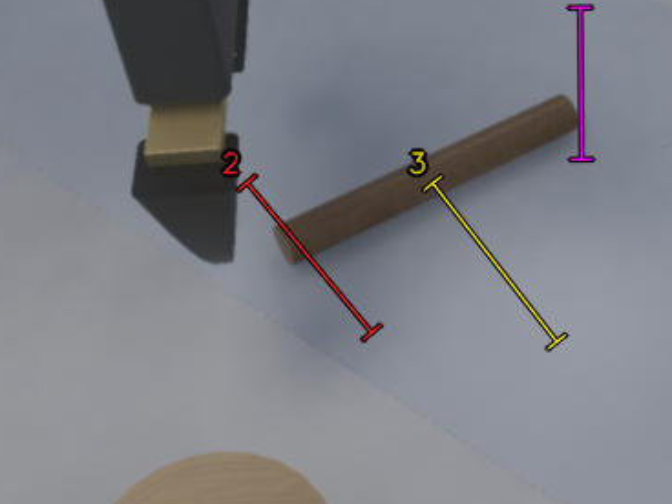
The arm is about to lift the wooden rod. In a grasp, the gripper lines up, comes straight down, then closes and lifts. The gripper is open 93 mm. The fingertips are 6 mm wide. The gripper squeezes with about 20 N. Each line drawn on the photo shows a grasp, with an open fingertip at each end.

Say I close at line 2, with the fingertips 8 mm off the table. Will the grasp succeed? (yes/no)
yes
